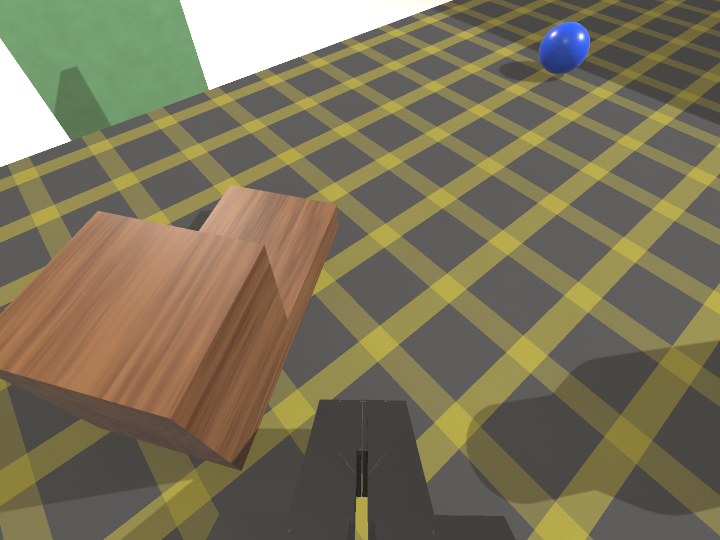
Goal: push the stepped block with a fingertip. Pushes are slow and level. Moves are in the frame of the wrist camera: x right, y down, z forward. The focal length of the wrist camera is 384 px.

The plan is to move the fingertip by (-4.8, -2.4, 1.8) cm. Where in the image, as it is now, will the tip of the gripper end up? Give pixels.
(227, 332)

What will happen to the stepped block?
It slides along with almost no turn.
